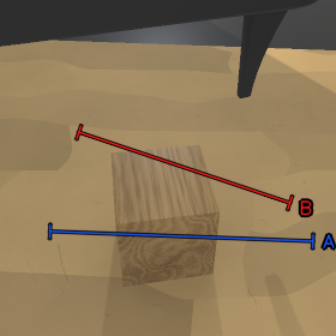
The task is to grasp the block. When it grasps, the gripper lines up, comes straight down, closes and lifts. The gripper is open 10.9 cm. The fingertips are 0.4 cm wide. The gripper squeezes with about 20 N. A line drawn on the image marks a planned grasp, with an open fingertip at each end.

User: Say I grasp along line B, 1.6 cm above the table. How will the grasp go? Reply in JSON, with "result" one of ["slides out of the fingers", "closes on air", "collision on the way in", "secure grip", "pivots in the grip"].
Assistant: {"result": "closes on air"}
